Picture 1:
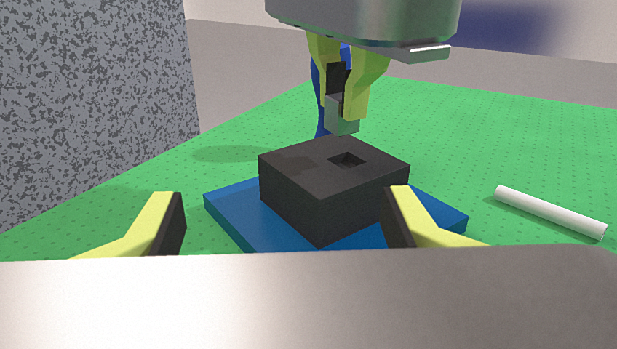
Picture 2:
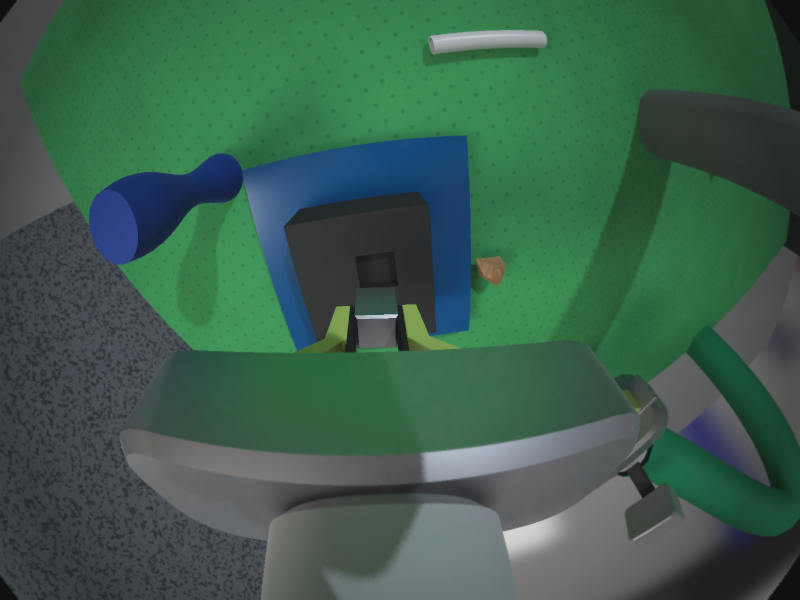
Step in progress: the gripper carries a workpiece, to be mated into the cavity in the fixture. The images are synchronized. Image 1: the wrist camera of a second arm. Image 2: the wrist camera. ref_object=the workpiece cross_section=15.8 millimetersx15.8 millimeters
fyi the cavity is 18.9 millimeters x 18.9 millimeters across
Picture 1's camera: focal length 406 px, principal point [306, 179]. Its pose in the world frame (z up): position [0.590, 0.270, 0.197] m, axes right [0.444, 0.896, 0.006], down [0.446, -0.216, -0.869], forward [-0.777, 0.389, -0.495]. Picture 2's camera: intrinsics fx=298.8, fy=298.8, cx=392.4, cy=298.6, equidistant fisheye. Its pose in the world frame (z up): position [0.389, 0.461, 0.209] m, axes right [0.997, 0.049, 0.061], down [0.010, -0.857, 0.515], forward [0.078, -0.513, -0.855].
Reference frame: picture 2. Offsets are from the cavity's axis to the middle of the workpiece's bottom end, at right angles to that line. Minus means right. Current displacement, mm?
0.9 mm

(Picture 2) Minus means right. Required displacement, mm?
-0.9 mm

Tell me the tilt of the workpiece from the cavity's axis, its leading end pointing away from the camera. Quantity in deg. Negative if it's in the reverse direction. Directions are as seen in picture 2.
-1

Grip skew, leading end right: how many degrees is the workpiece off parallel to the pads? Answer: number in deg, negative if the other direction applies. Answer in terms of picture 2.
0

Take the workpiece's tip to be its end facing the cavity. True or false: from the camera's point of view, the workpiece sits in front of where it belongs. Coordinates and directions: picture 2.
False

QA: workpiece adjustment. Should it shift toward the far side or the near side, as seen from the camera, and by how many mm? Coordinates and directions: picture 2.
Near side, 4.5 mm

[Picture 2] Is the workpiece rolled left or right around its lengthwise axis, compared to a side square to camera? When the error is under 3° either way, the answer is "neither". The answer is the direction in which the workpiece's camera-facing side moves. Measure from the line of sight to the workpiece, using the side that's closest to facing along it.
neither

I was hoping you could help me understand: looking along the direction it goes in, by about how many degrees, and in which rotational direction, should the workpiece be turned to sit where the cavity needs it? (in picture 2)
7° counterclockwise

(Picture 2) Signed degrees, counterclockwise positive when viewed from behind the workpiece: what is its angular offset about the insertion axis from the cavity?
-7
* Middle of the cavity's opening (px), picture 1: [346, 160]
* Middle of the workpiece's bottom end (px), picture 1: [341, 130]
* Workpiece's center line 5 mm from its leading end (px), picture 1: [341, 123]
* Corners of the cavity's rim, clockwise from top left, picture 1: [325, 158], [347, 151], [367, 162], [344, 170]
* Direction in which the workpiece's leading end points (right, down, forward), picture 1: [0.01, 0.86, 0.50]
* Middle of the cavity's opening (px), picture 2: [376, 271]
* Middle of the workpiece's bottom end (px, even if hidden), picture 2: [375, 302]
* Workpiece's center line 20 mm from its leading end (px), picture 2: [376, 330]
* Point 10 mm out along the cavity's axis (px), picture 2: [377, 281]
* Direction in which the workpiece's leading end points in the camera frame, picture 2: [-0.06, -0.53, 0.85]
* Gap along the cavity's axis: 21.2 mm
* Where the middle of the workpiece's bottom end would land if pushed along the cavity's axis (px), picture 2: [375, 279]
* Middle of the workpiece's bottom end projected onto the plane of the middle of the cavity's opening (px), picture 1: [339, 161]

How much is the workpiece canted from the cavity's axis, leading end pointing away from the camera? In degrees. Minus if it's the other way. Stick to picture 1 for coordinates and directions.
+1

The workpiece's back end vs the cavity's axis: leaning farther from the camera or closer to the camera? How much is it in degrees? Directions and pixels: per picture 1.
Closer, 1°

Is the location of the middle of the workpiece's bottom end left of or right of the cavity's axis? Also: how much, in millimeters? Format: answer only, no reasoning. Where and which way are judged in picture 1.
Left, 4.2 mm
